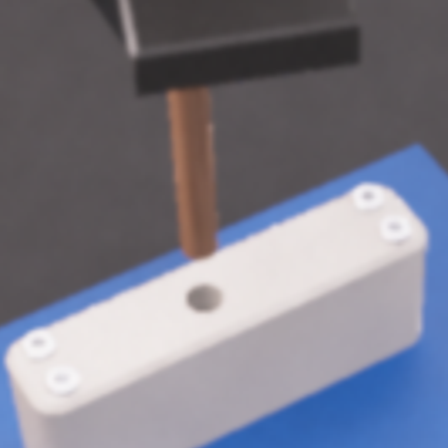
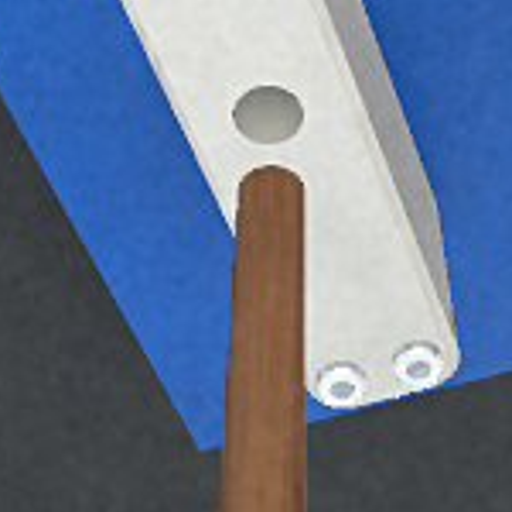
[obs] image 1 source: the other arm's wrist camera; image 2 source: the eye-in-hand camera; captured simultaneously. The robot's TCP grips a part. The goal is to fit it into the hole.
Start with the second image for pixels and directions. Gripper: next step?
It's lined up and straight, so slide it straight in.
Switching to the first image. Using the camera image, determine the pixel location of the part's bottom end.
(199, 247)
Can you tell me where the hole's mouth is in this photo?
(204, 298)
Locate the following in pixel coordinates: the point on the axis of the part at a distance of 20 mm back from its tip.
(193, 158)
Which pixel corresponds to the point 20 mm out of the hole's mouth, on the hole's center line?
(198, 213)
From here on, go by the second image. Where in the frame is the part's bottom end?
(271, 192)
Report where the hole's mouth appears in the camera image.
(268, 115)
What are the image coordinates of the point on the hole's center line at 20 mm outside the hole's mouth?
(268, 254)
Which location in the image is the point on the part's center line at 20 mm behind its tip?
(266, 354)
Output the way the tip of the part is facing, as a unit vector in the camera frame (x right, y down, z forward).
[0.01, -0.60, 0.80]
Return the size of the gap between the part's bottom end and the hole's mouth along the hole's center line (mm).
11.9 mm
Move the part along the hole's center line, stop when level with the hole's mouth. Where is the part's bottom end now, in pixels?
(271, 114)
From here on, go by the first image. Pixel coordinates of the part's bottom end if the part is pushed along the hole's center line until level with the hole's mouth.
(203, 297)
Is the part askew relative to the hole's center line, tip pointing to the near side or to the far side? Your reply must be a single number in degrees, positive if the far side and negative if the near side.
1
